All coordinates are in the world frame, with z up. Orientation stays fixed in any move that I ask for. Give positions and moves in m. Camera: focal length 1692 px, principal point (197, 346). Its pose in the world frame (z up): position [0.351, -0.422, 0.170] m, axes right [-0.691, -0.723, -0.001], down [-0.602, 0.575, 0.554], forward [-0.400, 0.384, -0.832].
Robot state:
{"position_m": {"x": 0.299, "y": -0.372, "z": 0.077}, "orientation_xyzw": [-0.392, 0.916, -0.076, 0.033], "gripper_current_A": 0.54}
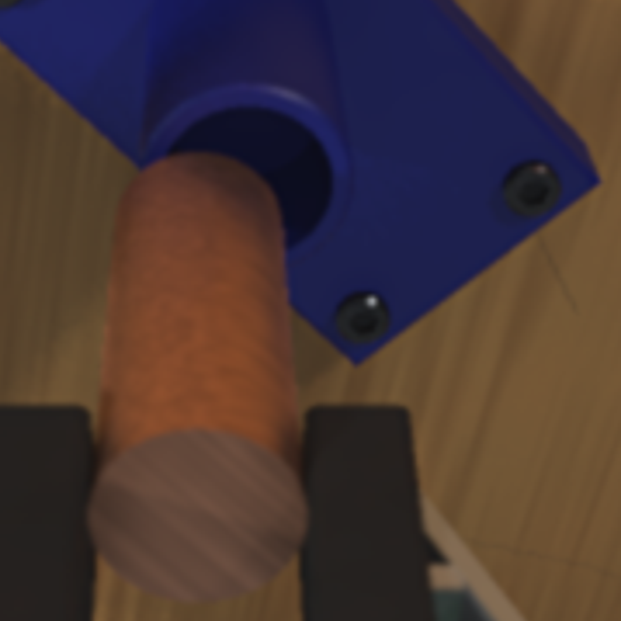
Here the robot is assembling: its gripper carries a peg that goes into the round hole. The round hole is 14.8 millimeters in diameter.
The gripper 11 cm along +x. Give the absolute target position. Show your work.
Now at {"x": 0.299, "y": -0.372, "z": 0.077}
Move by {"x": 0.110, "y": 0.000, "z": 0.000}
x: 0.299 + 0.110 = 0.409
y: -0.372 + 0.000 = -0.372
z: 0.077 + 0.000 = 0.077
Final answer: {"x": 0.409, "y": -0.372, "z": 0.077}
